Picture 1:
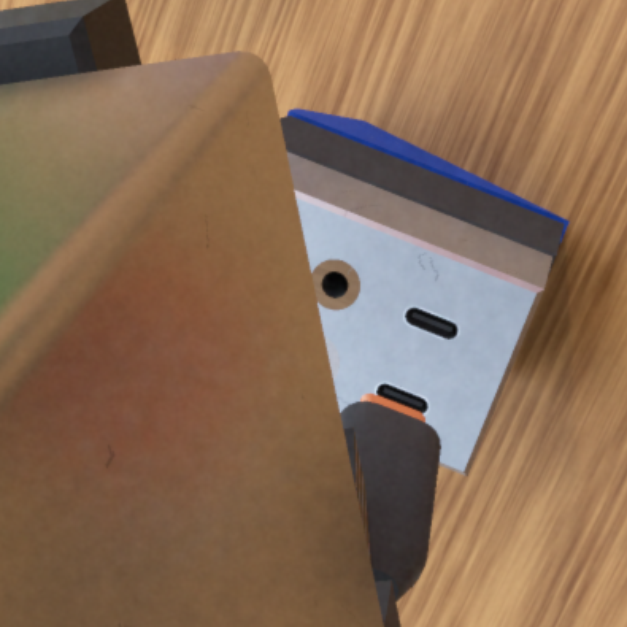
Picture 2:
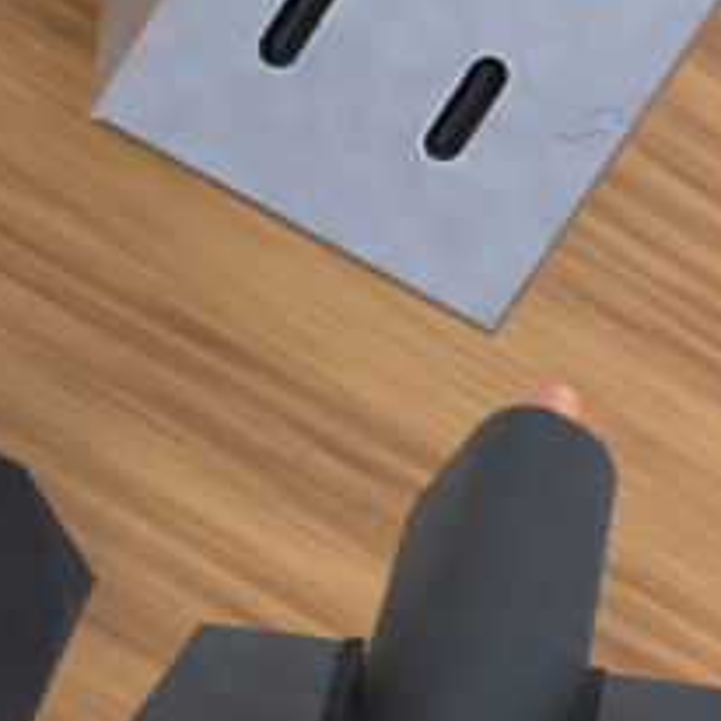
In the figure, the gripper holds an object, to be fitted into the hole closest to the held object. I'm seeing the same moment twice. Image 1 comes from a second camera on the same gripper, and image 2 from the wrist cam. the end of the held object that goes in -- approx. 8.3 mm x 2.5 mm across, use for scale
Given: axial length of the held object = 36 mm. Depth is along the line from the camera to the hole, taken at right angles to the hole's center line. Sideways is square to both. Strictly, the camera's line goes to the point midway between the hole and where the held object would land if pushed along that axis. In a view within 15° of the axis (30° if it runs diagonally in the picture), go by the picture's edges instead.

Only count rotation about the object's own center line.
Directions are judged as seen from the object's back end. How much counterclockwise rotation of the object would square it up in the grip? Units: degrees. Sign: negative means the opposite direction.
30.6

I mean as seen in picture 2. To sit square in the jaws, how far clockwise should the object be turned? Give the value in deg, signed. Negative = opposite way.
-30.6

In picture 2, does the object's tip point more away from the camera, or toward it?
away

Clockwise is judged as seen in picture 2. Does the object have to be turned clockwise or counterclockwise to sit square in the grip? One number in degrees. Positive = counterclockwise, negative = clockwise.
30.6

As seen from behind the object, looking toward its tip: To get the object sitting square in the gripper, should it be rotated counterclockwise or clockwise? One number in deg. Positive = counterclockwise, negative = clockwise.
30.6
